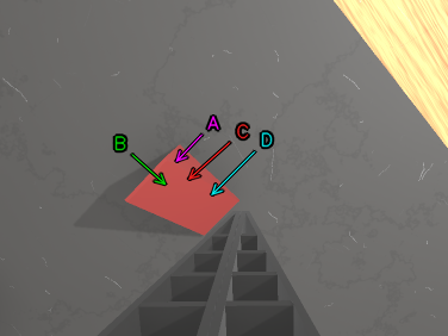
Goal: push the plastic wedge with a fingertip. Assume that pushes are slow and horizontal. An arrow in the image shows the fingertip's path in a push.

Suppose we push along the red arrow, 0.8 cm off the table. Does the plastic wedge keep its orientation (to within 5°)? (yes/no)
yes
